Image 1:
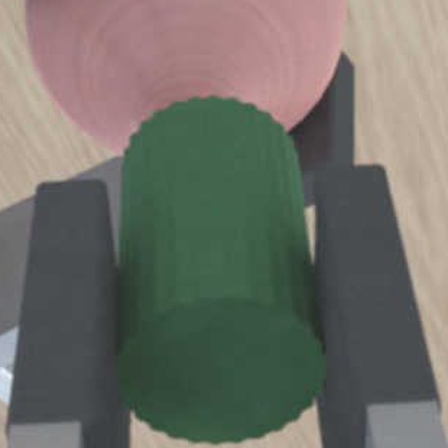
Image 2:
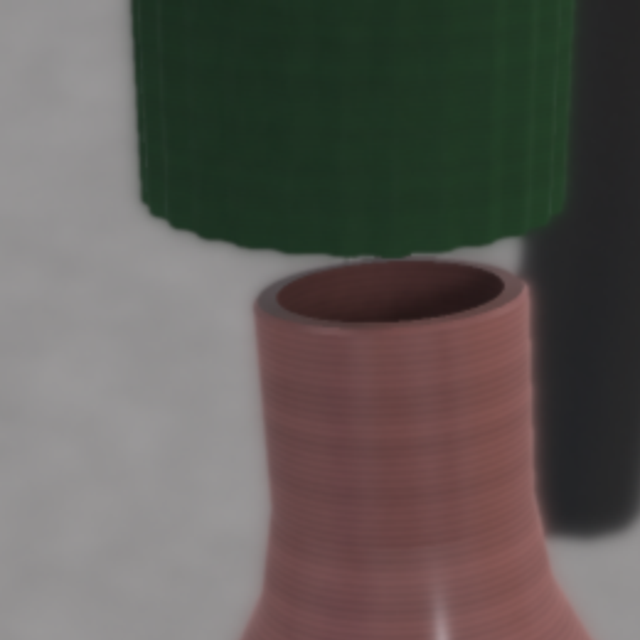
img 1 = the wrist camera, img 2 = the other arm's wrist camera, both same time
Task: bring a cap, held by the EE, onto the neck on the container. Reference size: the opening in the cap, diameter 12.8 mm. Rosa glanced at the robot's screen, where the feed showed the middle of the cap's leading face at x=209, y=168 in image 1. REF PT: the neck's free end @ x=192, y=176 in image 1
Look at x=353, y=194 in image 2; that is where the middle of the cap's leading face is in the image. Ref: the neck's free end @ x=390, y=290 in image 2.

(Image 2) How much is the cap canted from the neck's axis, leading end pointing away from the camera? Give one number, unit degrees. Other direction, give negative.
3
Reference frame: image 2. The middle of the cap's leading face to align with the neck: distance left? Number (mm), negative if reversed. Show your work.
Leading end at x=353, y=194, neck at x=390, y=290
Gap along the axis ≈ 3.3 mm
Pushed straight on, it lands at x=358, y=272
Its miss has a component of 30.6 px left
Scale that way ≈ 24.01 px/mm
Offset = 30.6 / 24.01 = 1.3 mm
Final answer: -1.3
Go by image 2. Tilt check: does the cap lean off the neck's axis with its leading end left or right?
left
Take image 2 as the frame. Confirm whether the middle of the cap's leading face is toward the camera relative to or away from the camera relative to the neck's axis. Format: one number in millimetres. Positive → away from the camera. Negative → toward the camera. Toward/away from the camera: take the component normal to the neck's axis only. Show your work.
Image 2: leading end at x=353, y=194, neck at x=390, y=290
Image 1: leading end at x=209, y=168, neck at x=192, y=176
Let g be the gap along the axis, d the offset away from image 2's camera, and s the offset to the right in image 2
s ≈ -1.3 mm
In image 2 it looks 4.0 mm out along the axis: 0.97 g + 0.26 d = 4.0
In image 1 it looks 1.8 mm across the axis (right is positive): 0.79 d + 0.61 s = 1.8
Solving: g = 3.2 mm, d = 3.3 mm
Final answer: 3.3
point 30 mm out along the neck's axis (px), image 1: x=201, y=371
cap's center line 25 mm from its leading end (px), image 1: x=219, y=348
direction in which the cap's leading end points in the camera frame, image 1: [-0.05, -0.61, 0.79]
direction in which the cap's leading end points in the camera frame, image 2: [-0.02, 0.87, 0.50]
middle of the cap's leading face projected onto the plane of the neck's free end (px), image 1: x=208, y=150
